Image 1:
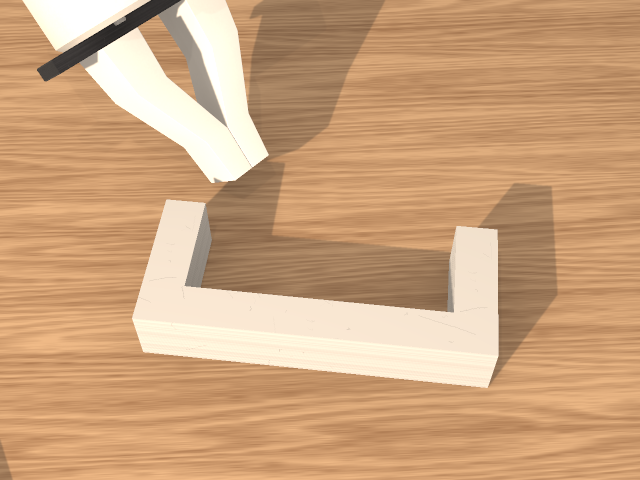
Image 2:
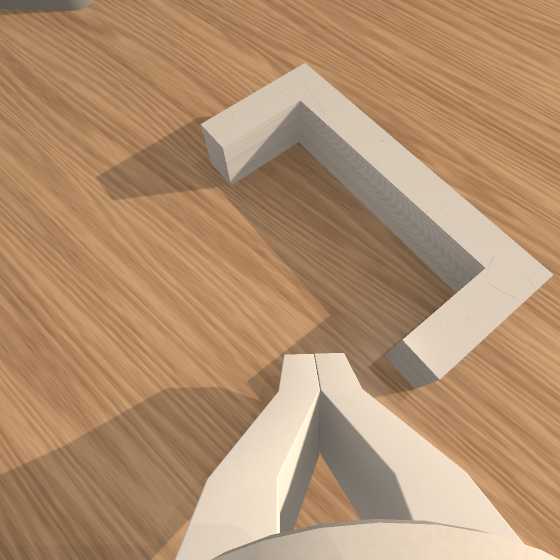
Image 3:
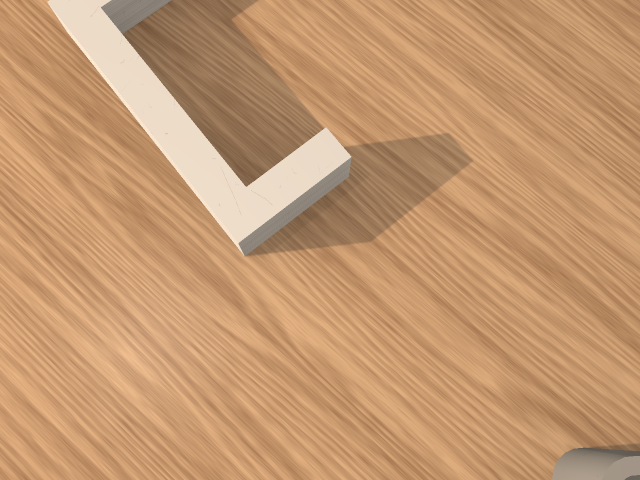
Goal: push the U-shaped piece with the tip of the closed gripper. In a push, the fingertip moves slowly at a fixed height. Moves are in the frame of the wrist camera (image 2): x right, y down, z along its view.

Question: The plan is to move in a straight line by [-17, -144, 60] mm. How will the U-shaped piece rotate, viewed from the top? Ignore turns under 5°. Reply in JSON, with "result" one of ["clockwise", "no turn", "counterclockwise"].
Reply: {"result": "clockwise"}

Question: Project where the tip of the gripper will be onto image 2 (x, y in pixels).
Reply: [268, 61]

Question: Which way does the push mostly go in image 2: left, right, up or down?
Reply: up

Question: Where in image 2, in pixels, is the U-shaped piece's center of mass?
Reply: [371, 197]

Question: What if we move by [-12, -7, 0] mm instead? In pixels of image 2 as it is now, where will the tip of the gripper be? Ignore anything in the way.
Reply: [277, 363]

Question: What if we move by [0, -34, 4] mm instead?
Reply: [313, 283]

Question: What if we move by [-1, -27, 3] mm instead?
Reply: [311, 303]

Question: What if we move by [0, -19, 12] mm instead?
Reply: [311, 324]
